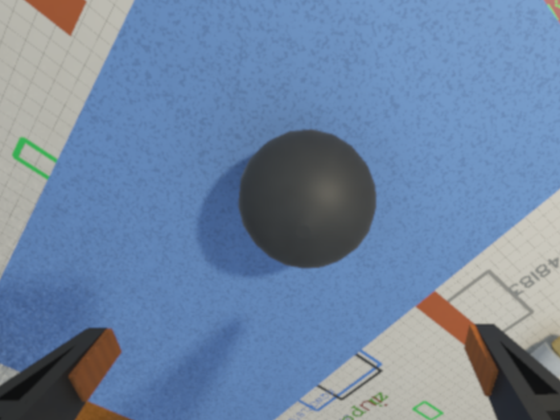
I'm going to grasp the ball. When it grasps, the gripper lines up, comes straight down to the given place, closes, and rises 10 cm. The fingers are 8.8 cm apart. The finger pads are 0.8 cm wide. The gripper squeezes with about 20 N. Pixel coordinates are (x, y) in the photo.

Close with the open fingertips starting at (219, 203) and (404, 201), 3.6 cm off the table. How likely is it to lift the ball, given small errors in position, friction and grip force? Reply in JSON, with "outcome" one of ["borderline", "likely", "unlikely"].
{"outcome": "likely"}
